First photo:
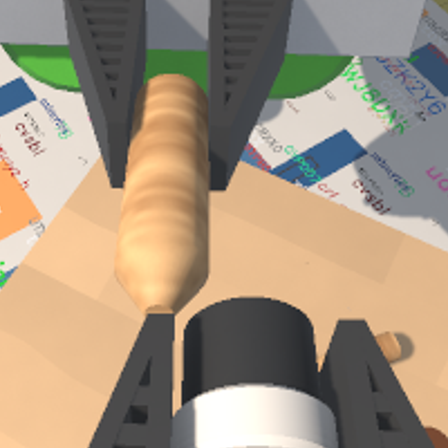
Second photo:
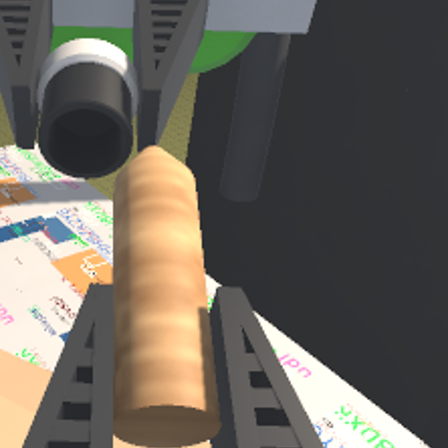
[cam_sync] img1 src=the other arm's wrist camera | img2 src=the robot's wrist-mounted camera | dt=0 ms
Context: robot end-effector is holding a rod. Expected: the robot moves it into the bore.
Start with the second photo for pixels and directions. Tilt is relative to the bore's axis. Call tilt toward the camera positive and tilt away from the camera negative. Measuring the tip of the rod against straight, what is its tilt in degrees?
+4.4°

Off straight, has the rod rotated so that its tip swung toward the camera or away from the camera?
Toward the camera

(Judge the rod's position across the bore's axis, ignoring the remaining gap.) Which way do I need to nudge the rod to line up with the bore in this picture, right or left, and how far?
Left, 14.3 mm
